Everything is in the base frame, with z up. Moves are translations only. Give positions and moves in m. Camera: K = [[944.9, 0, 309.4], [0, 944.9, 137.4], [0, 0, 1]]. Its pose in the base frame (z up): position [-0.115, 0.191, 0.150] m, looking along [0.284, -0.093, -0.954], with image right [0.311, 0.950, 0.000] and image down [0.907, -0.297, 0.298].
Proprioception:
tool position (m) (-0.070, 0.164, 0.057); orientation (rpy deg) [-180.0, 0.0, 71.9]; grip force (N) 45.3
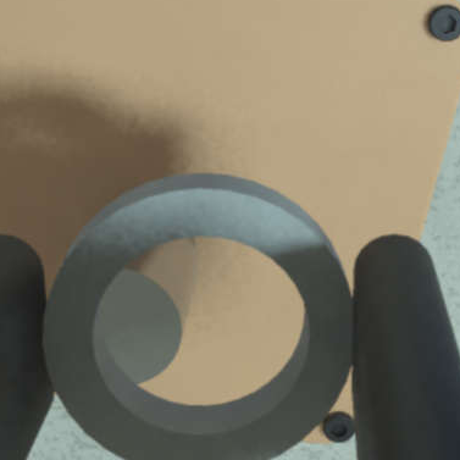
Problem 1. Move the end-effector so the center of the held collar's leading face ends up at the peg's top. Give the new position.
(-0.059, 0.143, 0.029)

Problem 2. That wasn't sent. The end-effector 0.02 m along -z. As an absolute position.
(-0.070, 0.164, 0.037)
